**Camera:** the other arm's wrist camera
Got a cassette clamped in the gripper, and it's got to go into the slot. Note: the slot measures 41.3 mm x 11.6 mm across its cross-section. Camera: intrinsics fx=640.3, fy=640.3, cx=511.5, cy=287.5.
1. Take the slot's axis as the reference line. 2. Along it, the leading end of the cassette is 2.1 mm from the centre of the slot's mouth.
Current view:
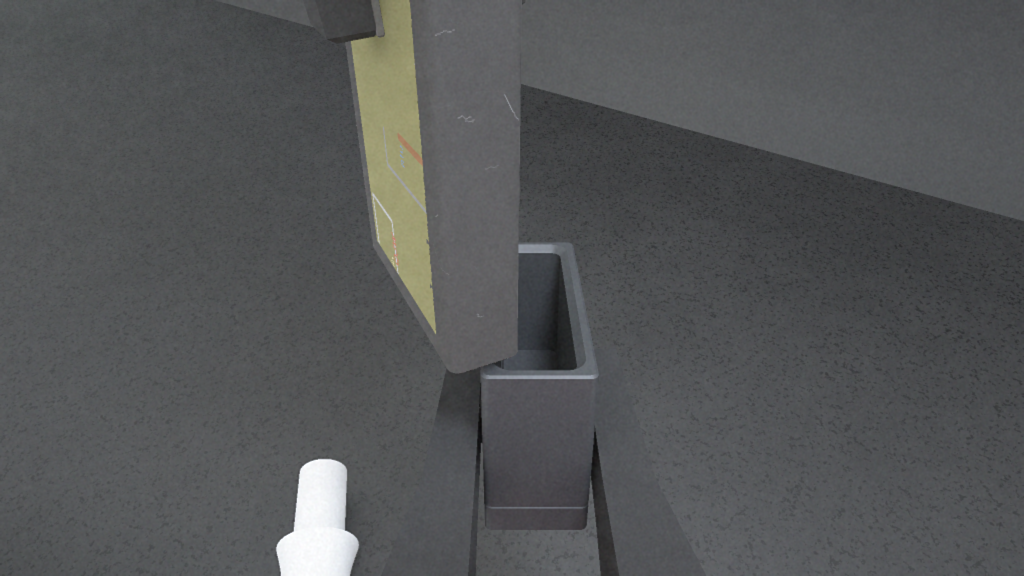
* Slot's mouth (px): [534, 296]
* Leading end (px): [437, 299]
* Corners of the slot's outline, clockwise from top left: [503, 247], [560, 247], [578, 365], [500, 365]
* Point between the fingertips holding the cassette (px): [419, 20]
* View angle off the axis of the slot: 61°
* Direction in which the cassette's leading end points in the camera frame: [-0.01, 0.82, 0.57]
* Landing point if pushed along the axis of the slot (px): [438, 309]
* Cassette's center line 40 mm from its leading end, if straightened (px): [421, 48]
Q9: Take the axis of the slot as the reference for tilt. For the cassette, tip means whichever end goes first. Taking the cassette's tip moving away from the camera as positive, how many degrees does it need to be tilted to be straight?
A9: -6°
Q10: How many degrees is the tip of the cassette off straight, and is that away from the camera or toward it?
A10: 6°, away from the camera
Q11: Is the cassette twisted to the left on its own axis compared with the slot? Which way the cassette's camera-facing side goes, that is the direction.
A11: No
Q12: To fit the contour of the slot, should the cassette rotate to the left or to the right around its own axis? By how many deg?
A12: Left, 26°
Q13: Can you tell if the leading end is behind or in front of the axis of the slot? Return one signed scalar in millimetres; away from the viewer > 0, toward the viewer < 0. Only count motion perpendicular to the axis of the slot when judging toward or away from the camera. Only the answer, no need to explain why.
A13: -4
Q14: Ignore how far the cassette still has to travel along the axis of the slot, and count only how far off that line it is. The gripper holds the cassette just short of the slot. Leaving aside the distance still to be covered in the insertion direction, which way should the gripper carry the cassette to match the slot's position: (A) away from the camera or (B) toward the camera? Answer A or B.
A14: A
